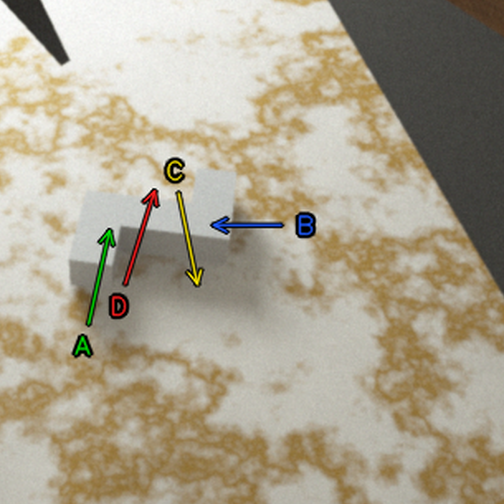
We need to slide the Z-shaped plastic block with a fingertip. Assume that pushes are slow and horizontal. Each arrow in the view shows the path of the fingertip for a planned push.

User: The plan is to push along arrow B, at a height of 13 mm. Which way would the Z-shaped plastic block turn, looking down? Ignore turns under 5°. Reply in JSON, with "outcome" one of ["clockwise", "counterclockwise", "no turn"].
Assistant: {"outcome": "no turn"}
